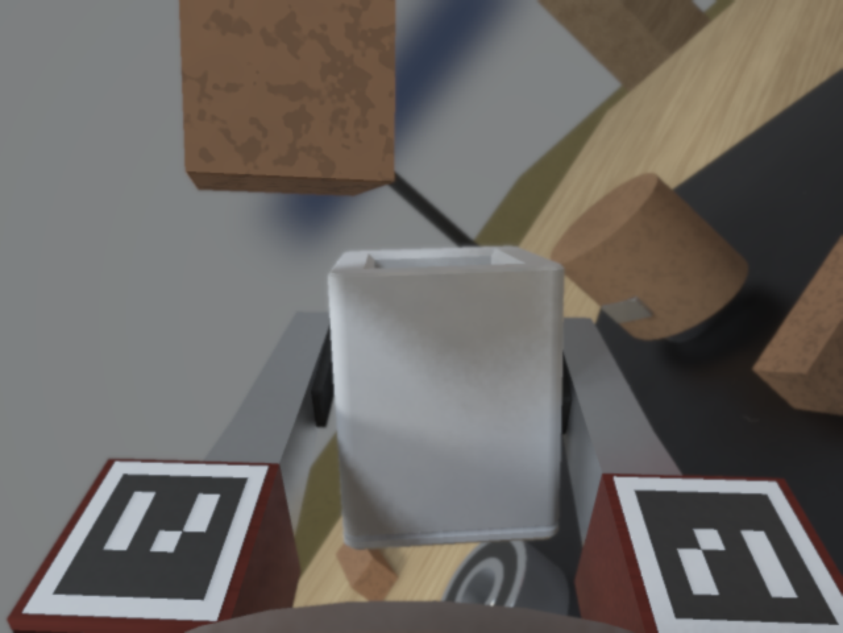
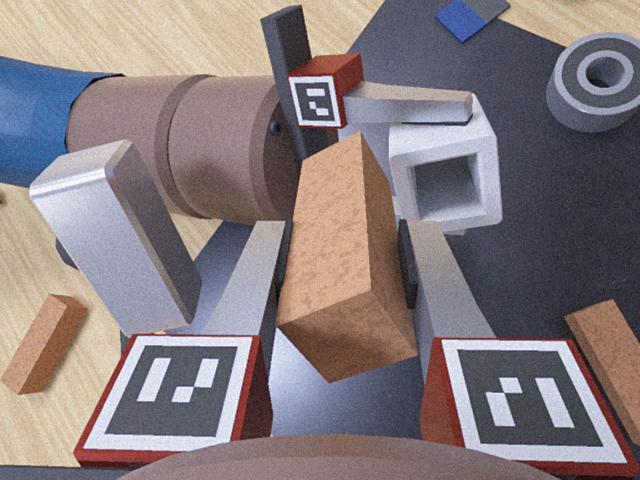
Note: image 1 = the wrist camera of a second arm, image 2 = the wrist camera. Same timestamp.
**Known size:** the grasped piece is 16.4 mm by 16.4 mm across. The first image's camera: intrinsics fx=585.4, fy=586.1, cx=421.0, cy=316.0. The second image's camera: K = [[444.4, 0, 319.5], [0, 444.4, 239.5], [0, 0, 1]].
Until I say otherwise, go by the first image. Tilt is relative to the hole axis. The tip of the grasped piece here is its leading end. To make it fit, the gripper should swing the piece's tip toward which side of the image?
Right
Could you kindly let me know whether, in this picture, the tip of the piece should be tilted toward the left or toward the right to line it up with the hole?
The tip should be tilted toward the right.
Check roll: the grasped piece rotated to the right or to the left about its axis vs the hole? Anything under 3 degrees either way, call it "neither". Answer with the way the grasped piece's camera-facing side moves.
Right
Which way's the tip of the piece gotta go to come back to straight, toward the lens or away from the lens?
Away
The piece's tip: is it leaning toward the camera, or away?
toward
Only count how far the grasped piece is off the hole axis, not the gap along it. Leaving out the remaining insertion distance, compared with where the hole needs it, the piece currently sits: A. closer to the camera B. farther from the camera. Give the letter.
A
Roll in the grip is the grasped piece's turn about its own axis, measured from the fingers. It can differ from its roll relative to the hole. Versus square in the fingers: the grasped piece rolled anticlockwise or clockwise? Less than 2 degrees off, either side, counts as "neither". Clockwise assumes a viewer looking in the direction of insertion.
Anticlockwise
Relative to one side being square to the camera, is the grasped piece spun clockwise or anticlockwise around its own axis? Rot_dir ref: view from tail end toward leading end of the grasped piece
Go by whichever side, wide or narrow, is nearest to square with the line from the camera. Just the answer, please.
Anticlockwise
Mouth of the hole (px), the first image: (438, 257)
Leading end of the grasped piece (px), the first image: (286, 187)
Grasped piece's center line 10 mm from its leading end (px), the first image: (284, 75)
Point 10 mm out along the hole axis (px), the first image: (436, 183)
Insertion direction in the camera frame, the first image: [0.03, 0.98, 0.21]
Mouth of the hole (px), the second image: (447, 190)
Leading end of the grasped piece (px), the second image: (346, 171)
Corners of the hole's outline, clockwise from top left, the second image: (409, 168), (477, 154), (483, 211), (419, 222)
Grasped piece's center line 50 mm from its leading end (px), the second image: (347, 311)
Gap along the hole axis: 9.6 mm
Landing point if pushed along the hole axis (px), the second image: (349, 155)
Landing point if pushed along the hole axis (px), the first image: (293, 289)
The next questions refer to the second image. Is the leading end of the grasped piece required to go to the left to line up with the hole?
No
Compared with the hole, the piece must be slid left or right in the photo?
Right
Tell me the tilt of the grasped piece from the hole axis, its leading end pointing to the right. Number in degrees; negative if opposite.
-4.7
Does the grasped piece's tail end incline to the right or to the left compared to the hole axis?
Right
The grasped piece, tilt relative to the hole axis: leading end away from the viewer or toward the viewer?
Toward
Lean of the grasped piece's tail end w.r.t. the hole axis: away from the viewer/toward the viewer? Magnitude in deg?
Away, 1.9 degrees
